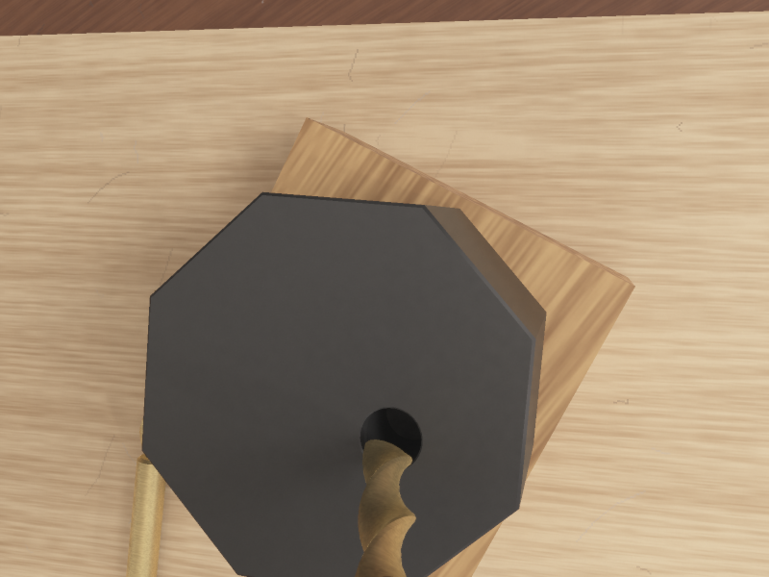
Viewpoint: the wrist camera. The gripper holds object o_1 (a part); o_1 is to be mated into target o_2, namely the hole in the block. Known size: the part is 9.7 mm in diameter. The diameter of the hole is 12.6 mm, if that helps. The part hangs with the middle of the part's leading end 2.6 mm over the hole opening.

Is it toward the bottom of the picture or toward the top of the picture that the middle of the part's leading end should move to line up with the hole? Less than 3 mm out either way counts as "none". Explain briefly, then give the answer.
Leading end at (387, 453), hole at (390, 439)
Gap along the axis ≈ 2.6 mm
Pushed straight in, it lands at (390, 449)
Its miss has a component of 10.8 px toward the bottom of the picture
Scale that way ≈ 4.9 px/mm
Offset = 10.8 / 4.9 = 2.2 mm
Final answer: none
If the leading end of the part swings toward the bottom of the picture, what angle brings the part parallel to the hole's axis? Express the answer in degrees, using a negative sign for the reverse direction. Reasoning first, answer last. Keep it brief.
Leading end at (387, 453)
30 mm back along its center line: (387, 524)
If it were straight, that would be at (346, 502)
The difference has a component of 21.5 px toward the bottom of the picture
At about 5.98 px/mm, that's 21.5 / 5.98 = 3.6 mm
Its back end leans asin(3.6 / 30) = 7° that way, so its leading end points toward the top of the picture
Final answer: 7
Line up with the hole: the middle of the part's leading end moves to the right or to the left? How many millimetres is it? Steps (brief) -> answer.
Leading end at (387, 453), hole at (390, 439)
Gap along the axis ≈ 2.6 mm
Pushed straight in, it lands at (390, 449)
Its miss has a component of 0.2 px to the right
Scale that way ≈ 4.87 px/mm
Offset = 0.2 / 4.87 = 0.0 mm
Final answer: 0.0 mm
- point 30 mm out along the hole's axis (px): (350, 484)
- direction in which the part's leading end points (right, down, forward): [0.01, -0.20, 0.98]
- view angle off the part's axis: 22°
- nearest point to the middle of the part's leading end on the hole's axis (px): (387, 442)
